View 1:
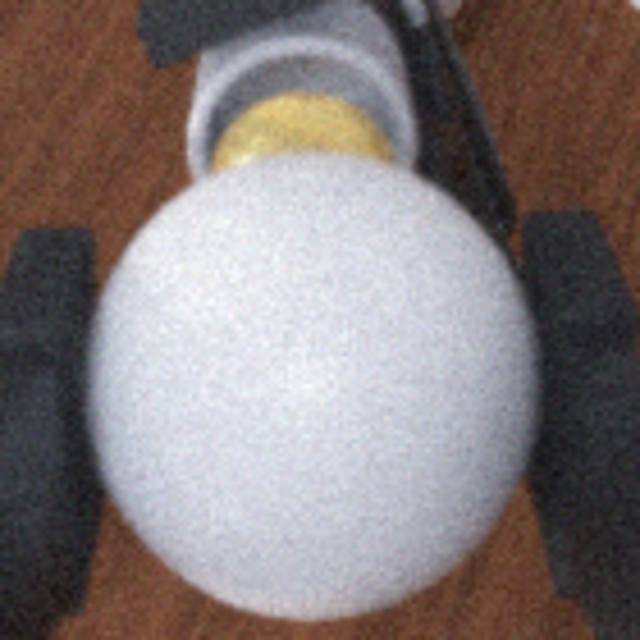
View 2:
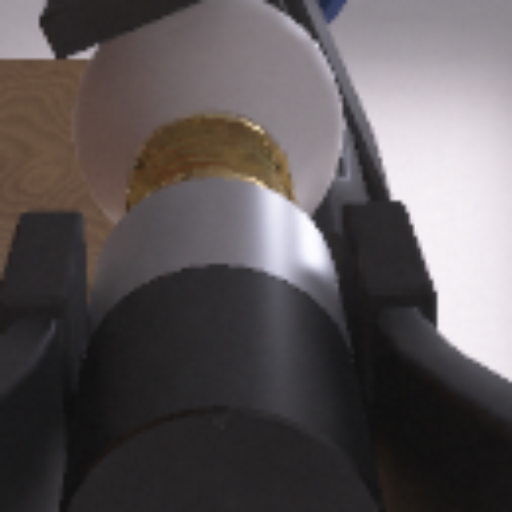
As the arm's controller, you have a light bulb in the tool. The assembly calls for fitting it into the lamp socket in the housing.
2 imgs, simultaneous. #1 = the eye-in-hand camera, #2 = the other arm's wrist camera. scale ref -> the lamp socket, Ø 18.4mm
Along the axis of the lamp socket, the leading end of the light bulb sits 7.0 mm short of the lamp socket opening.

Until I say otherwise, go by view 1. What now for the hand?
It's lined up and straight, so push it straight in.
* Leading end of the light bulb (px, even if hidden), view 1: (304, 178)
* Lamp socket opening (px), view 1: (303, 147)
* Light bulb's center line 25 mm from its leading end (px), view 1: (309, 305)
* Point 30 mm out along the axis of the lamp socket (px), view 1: (307, 292)
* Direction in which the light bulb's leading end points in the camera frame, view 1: [-0.03, -0.26, 0.97]
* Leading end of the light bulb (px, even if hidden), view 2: (212, 257)
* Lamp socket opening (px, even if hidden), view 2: (214, 290)
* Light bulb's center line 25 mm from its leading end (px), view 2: (209, 159)
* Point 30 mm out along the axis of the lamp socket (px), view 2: (210, 167)
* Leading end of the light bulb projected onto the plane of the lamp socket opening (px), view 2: (213, 290)
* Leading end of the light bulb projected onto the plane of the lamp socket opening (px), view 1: (303, 149)

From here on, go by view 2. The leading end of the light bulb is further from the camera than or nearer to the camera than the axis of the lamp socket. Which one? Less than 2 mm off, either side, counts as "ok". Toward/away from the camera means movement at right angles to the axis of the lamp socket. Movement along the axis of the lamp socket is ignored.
ok
